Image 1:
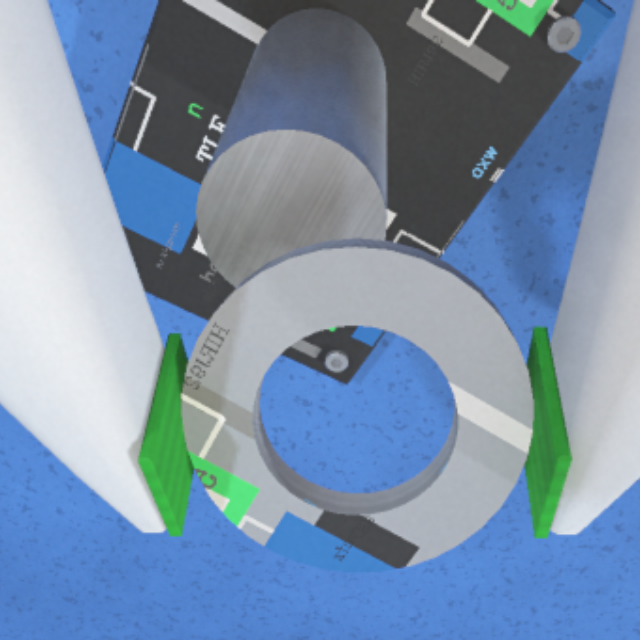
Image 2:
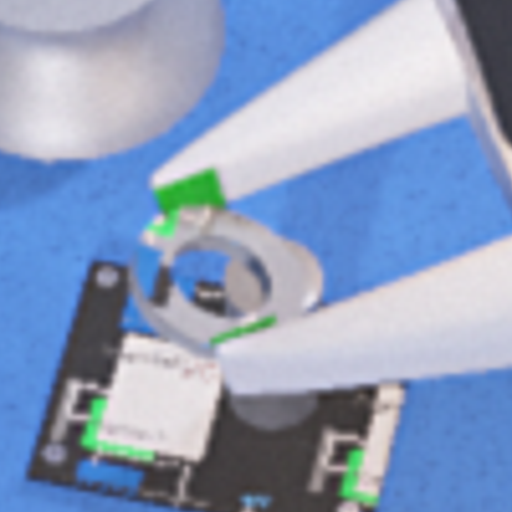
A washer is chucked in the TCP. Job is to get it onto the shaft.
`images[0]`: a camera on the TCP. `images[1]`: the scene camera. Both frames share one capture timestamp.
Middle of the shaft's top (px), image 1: (291, 226)
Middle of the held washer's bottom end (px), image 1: (356, 407)
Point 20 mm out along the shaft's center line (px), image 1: (272, 326)
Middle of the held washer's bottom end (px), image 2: (214, 291)
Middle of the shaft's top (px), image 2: (273, 278)
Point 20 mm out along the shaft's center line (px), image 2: (273, 227)
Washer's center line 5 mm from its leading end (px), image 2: (221, 277)
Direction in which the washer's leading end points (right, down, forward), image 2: [-0.31, 0.51, 0.81]
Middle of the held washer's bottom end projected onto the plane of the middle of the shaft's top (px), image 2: (215, 325)
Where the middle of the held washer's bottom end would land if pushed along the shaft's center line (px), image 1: (359, 339)

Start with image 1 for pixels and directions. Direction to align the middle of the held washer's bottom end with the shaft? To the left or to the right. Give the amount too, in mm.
Left, 10 mm

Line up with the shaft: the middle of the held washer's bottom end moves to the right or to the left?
Left

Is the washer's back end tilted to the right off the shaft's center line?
No

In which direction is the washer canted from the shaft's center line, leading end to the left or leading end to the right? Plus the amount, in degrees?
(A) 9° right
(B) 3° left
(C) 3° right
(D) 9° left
C

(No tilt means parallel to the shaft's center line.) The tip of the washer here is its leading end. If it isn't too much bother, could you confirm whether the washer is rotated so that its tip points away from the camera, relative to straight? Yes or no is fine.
Yes

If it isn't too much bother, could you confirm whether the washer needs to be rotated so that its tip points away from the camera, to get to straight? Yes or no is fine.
No

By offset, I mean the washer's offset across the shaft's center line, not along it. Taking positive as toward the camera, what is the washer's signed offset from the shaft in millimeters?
-14 mm

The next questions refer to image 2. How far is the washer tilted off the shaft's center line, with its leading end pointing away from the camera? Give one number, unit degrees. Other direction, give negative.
-6

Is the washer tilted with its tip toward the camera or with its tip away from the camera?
It's tilted 6° with its tip toward the camera.
